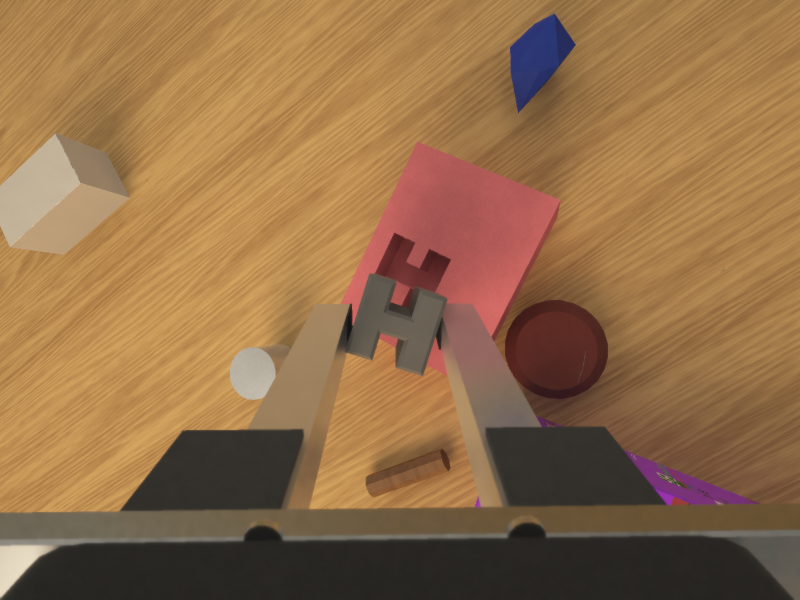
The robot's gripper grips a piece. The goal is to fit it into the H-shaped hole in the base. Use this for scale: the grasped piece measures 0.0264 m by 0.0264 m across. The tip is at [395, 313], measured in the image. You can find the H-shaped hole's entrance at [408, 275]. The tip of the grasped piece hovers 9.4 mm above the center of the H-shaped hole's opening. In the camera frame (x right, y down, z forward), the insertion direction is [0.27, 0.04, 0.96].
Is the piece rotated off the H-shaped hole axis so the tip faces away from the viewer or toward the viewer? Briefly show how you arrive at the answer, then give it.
Tip at [395, 313]
30 mm back along its center line: [396, 321]
If it were straight, that would be at [371, 312]
The difference has a component of 24.8 px toward the viewer
At about 2.76 px/mm, that's 24.8 / 2.76 = 9.0 mm
Its rear end leans asin(9.0 / 30) = 17° that way, so its tip points away from the viewer
Final answer: Away

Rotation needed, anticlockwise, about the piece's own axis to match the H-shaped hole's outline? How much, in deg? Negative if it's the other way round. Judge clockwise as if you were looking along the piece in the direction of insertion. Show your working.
Across its tip, its midline runs from [367, 304] to [423, 322]
Matched to the H-shaped hole, that would run from [369, 300] to [422, 326]
So it's rolled about 9° anticlockwise
Final answer: -9

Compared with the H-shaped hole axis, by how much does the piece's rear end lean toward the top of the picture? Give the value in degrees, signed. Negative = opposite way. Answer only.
-3

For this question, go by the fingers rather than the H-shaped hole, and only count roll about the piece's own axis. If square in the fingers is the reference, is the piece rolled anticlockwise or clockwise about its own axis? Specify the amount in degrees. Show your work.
Across its tip, its midline runs from [367, 304] to [423, 322]
Square in the fingers, that would run from [366, 313] to [425, 313]
So it's rolled about 18° clockwise
Final answer: Clockwise, 18 deg
